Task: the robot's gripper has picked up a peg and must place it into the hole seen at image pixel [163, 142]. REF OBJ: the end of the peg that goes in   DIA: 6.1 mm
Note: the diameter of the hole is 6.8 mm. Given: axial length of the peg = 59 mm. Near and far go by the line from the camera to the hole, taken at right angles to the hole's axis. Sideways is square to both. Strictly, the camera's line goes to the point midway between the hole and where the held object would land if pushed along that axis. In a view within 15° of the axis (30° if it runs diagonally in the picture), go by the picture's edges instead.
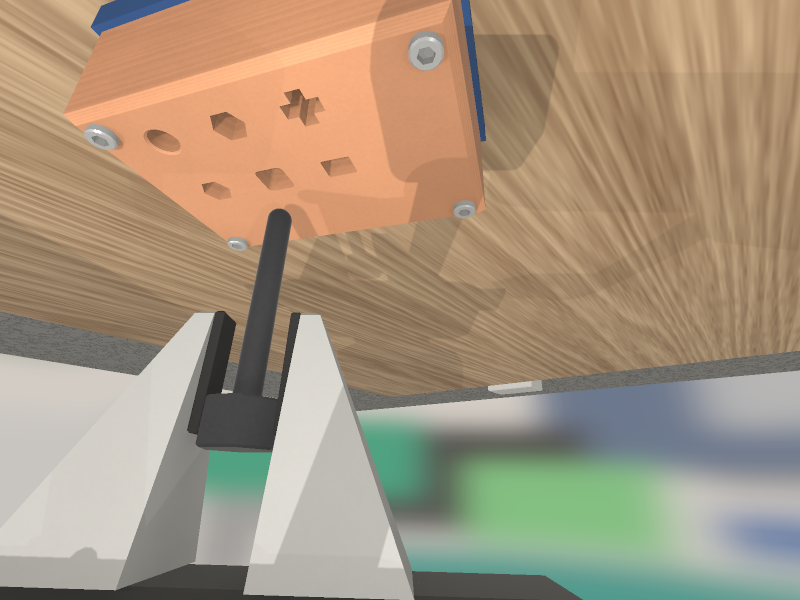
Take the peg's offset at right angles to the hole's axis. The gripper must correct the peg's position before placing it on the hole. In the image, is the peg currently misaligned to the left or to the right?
To the right
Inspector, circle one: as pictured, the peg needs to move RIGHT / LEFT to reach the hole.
Left
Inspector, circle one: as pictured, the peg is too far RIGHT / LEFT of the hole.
Right
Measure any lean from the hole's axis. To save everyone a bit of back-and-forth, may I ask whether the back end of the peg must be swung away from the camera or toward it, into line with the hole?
Away
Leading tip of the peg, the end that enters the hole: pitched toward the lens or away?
Away
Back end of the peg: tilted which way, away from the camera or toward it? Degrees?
Toward the camera, 2°
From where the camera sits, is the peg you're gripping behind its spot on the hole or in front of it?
Behind
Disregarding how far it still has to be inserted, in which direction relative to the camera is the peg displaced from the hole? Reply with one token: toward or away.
away
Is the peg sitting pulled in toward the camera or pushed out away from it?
Pushed out away from the camera, 4.0 mm.
